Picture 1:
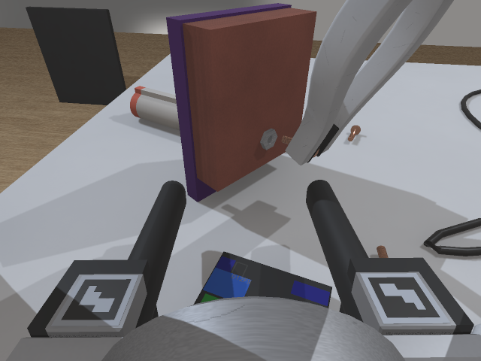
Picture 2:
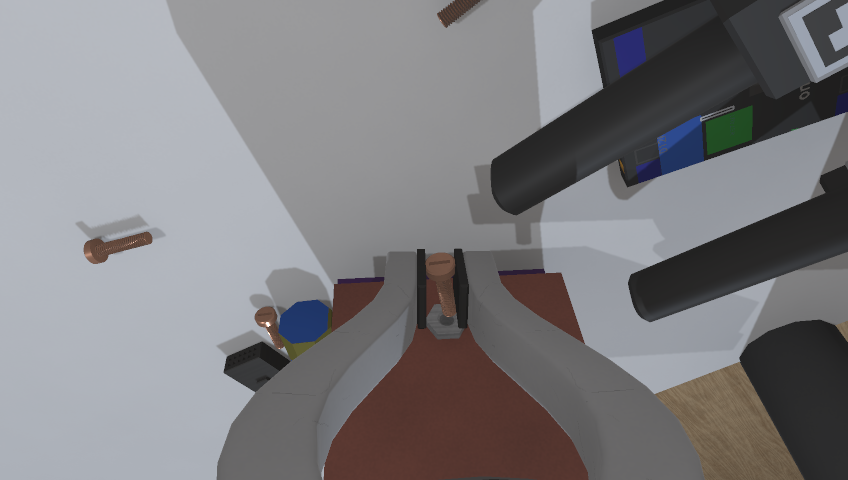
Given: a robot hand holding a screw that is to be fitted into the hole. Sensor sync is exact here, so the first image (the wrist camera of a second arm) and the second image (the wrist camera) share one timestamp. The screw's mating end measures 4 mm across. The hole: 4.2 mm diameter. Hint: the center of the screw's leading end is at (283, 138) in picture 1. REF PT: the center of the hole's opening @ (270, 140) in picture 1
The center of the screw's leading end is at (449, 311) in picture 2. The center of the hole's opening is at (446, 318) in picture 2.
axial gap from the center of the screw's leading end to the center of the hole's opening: 8.4 mm
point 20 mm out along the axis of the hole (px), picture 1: (300, 153)
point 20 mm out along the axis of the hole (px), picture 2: (449, 270)
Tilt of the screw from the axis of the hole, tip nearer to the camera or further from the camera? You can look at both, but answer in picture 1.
nearer
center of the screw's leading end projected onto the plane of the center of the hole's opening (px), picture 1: (271, 133)
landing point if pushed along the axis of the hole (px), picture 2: (448, 330)
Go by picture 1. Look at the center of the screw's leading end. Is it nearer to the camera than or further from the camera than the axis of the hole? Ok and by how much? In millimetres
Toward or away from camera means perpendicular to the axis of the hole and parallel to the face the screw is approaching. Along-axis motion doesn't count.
nearer, 2.4 mm
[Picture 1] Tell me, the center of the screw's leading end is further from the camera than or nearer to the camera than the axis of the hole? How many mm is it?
nearer, 2.4 mm
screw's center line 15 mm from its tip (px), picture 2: (441, 274)
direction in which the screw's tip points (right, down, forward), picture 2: [0.16, 0.69, 0.70]
